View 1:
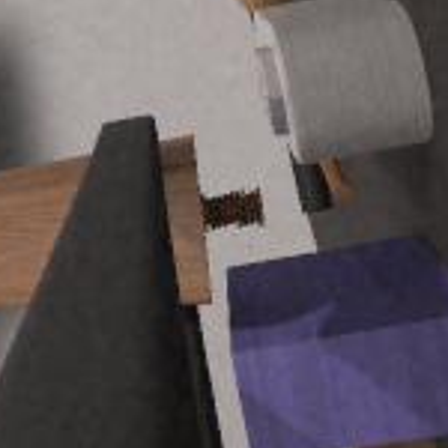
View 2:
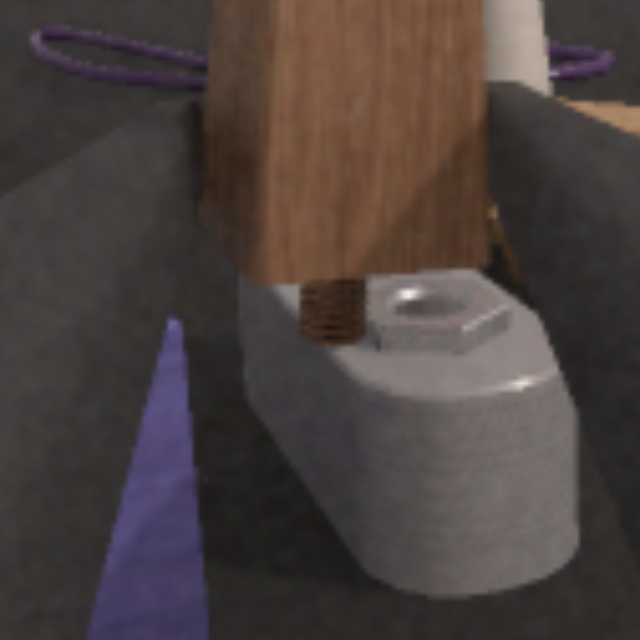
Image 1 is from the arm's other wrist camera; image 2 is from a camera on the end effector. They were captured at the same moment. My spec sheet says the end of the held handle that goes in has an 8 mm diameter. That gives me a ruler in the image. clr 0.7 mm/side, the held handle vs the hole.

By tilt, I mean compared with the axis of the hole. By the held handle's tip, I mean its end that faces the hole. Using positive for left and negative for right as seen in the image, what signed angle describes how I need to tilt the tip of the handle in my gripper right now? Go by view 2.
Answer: -5°
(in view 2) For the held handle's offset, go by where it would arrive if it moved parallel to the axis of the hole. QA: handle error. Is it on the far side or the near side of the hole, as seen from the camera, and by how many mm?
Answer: Near side, 23.5 mm
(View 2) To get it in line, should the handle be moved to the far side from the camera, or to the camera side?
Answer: To the far side from the camera, 23.5 mm.
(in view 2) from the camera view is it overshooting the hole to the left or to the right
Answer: to the left
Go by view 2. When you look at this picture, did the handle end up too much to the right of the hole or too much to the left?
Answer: left
